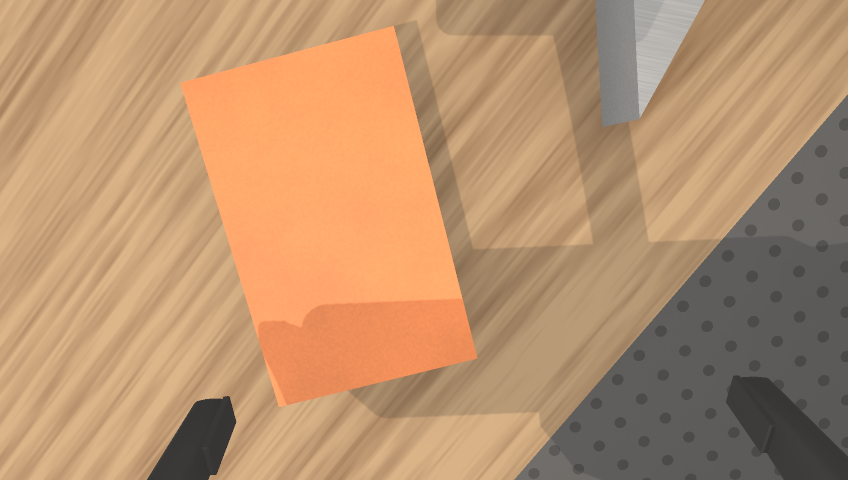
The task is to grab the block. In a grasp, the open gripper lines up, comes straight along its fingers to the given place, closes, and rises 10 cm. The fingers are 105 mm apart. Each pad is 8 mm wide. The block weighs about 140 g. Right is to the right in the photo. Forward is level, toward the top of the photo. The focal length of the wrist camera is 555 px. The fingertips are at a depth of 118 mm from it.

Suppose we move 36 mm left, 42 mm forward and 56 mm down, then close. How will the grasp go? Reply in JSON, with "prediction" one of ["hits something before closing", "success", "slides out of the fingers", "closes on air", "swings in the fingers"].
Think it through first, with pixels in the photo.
Open fingertips: [170, 195] and [518, 181]
Their height above the table: 6 mm
Way in: clear.
The fingers overlap it by 30 mm from their tips.
Width at the pads: 57 mm
Once gripped, the pads press on it about 10° from head-on.
Weight: about 140 g
Center of mass: [342, 219]
The pads can hold that.
Answer: {"prediction": "success"}
